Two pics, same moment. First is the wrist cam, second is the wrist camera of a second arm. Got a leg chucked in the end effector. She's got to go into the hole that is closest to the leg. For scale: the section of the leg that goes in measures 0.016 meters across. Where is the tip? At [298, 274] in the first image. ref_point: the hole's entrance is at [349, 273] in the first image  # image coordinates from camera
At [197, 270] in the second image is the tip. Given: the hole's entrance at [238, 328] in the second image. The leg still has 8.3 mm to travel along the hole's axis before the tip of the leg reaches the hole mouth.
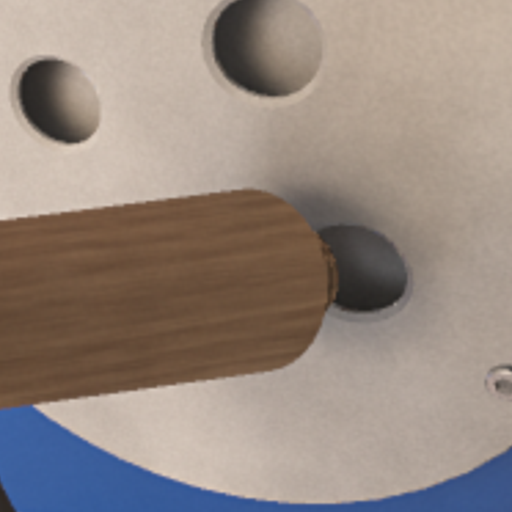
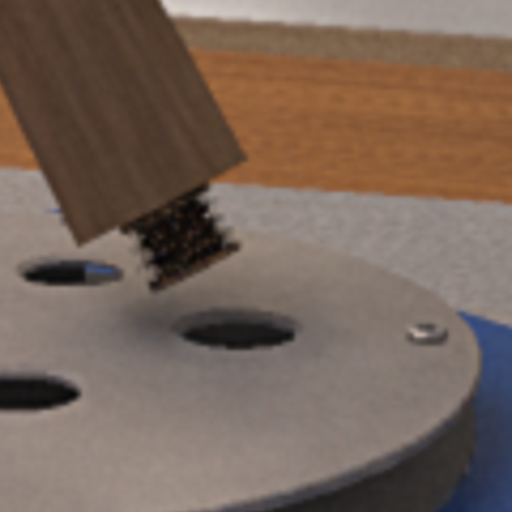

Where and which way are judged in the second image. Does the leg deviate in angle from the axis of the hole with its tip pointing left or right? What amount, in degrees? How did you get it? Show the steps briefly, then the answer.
Tip at [197, 270]
30 mm back along its center line: [102, 86]
If it were straight, that would be at [197, 67]
The difference has a component of 96.6 px left
At about 6.96 px/mm, that's 96.6 / 6.96 = 13.9 mm
Its rear end leans asin(13.9 / 30) = 28° that way, so its tip points right
So: 28° right

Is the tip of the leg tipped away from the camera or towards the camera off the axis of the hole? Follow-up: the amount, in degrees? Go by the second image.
13° towards

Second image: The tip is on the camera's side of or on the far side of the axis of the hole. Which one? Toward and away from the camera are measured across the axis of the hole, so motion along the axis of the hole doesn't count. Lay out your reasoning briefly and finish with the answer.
The second image: tip at [197, 270], hole at [238, 328]
The first image: tip at [298, 274], hole at [349, 273]
Let g be the gap along the axis, d the offset away from the second image's camera, and s the offset to the right in the second image
s ≈ -6.2 mm
In the second image it looks 8.5 mm out along the axis: 0.95 g + 0.31 d = 8.5
In the first image it looks 3.9 mm out along the axis: 0.62 g - 0.79 d - 0.03 s = 3.9
Solving: g = 8.3 mm, d = 1.8 mm
So: Far side

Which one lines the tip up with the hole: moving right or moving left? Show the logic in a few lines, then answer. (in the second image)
Tip at [197, 270], hole at [238, 328]
Gap along the axis ≈ 8.3 mm
Pushed straight in, it lands at [196, 324]
Its miss has a component of 41.1 px left
Scale that way ≈ 6.68 px/mm
Offset = 41.1 / 6.68 = 6.2 mm
So: Right

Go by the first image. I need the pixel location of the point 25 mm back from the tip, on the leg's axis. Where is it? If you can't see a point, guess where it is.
[182, 289]

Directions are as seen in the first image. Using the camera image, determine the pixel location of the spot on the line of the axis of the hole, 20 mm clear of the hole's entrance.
[303, 342]

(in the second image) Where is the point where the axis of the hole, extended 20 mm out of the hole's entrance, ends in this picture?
[239, 197]

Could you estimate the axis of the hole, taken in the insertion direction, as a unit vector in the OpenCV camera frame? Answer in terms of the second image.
[-0.02, 0.92, 0.39]

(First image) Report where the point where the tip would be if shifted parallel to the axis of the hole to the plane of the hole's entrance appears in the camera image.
[317, 247]

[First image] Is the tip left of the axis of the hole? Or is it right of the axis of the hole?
Left

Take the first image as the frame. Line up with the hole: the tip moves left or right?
Right
